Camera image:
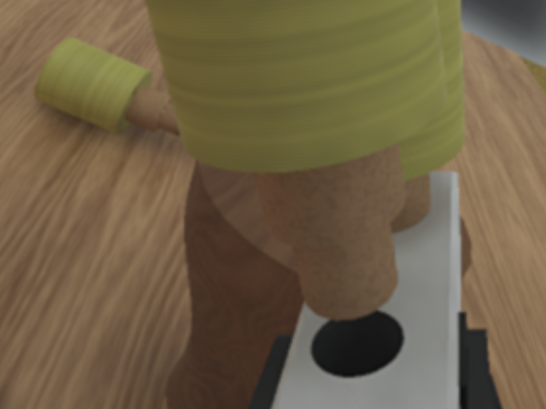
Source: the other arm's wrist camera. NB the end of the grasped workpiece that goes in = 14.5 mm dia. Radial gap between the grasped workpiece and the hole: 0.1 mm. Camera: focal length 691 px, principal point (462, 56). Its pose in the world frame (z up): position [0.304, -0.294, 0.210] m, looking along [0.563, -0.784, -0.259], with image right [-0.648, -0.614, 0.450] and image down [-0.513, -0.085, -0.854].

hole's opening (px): (357, 341)
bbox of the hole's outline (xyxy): [310, 309, 404, 377]
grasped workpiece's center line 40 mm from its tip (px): (306, 43)
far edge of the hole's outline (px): (354, 310)
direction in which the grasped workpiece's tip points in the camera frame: [0.10, 0.93, 0.35]
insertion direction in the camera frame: [0.03, 0.93, 0.35]
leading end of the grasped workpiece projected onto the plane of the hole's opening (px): (357, 341)
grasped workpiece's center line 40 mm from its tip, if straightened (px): (324, 43)

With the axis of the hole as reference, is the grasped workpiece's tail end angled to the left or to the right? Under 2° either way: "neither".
left

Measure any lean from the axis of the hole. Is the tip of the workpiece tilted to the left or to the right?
The tip is tilted to the right.

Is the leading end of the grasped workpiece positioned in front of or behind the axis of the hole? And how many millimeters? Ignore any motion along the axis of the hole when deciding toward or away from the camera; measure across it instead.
0.0 mm

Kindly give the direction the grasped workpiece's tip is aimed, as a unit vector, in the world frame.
[-0.34, -0.41, -0.84]

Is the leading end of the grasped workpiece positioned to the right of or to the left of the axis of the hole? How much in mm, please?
0.0 mm

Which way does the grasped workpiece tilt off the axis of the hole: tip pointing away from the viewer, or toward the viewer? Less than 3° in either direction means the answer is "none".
none

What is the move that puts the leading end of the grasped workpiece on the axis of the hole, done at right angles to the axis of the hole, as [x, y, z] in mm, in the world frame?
[0.0, 0.0, 0.0]
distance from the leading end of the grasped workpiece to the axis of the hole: 0.1 mm
